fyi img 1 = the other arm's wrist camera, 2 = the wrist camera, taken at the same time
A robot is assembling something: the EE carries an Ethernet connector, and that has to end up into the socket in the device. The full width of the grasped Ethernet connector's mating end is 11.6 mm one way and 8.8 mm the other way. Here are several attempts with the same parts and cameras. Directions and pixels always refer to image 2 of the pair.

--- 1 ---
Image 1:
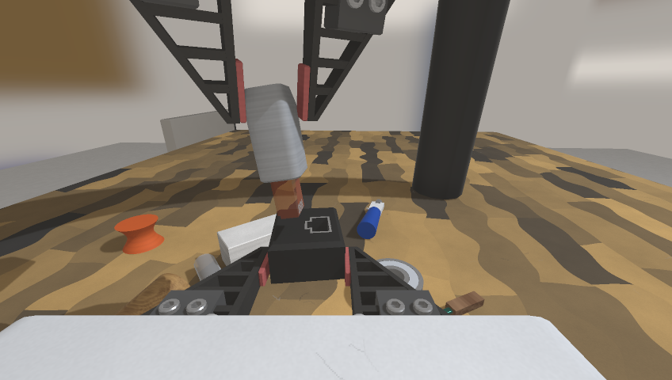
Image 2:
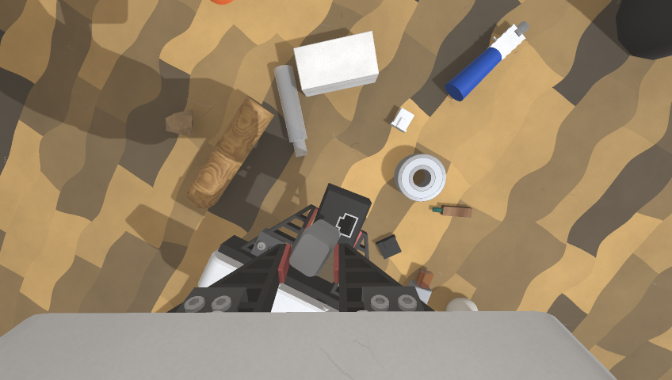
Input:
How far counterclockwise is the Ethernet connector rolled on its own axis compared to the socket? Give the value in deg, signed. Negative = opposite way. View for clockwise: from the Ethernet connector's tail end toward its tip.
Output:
-9

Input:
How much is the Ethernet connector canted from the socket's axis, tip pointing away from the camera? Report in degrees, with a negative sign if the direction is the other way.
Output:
8
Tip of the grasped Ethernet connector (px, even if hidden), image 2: (326, 233)
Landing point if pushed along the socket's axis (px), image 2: (327, 228)
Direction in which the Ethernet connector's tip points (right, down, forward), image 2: [0.12, -0.02, 0.99]

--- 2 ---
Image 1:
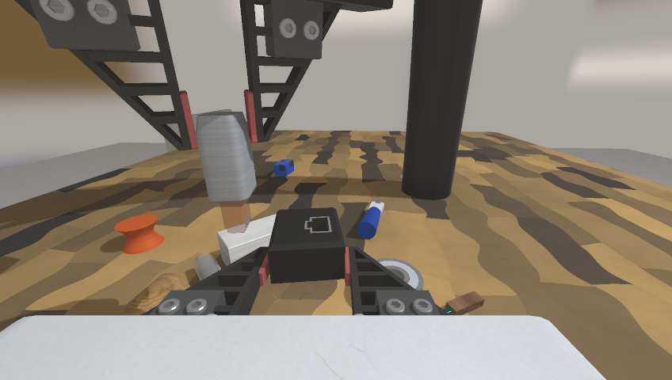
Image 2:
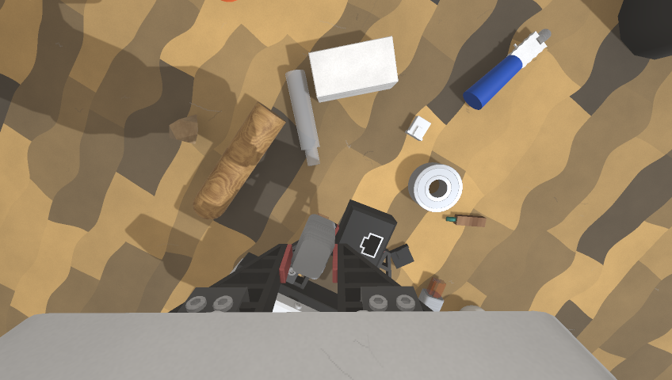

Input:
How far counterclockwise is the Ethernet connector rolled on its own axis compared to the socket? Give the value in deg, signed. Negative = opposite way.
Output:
-2

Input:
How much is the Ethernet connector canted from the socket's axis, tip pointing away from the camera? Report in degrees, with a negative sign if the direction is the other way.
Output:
0
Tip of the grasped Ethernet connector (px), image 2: (319, 223)
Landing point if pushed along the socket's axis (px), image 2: (319, 223)
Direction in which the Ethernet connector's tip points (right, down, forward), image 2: [0.01, -0.19, 0.98]

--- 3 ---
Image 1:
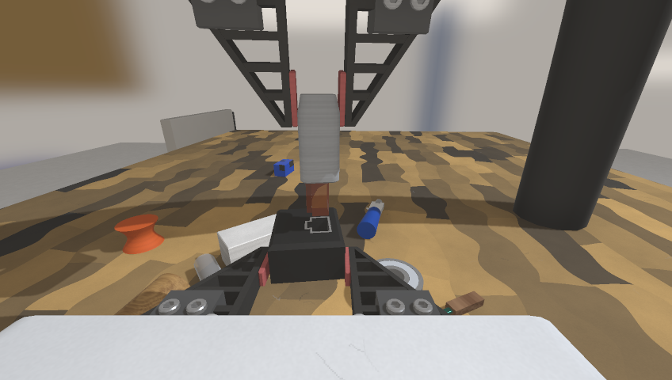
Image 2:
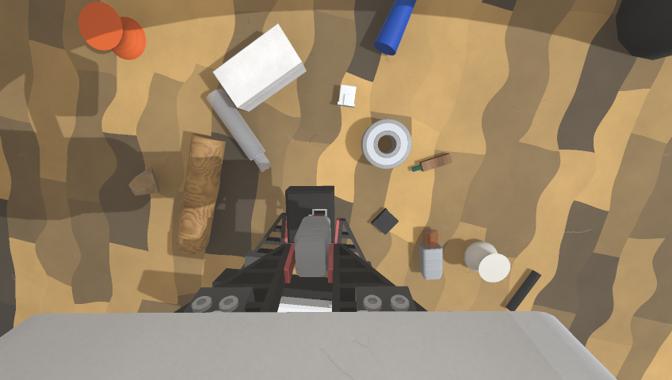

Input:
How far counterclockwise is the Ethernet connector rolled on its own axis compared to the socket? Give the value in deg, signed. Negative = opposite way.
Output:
0

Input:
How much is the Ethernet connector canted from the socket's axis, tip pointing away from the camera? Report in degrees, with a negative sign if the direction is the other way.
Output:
0
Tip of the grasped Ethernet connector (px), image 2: (318, 223)
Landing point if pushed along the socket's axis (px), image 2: (319, 220)
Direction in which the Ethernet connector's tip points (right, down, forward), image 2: [0.01, -0.19, 0.98]

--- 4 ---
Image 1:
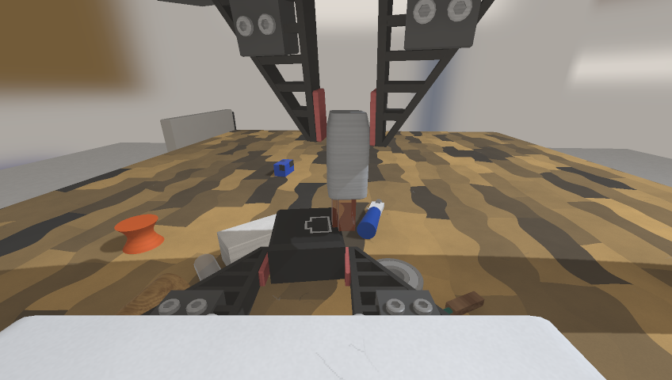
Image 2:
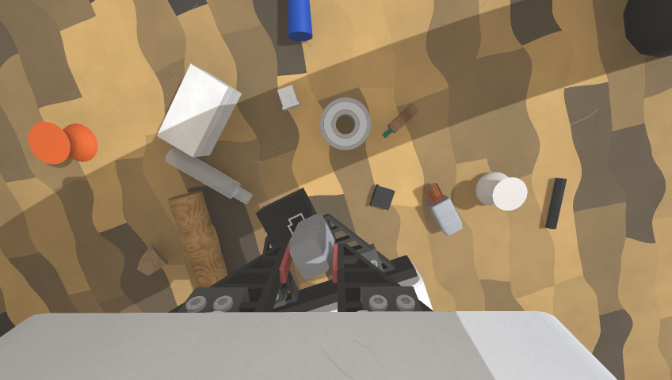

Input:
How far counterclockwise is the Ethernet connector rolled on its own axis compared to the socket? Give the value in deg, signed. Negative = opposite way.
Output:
-1

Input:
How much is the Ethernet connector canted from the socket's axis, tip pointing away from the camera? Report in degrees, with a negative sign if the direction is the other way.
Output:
0
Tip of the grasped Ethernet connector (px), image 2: (318, 223)
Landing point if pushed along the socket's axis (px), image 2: (318, 223)
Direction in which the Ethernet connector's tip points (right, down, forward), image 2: [0.01, -0.19, 0.98]
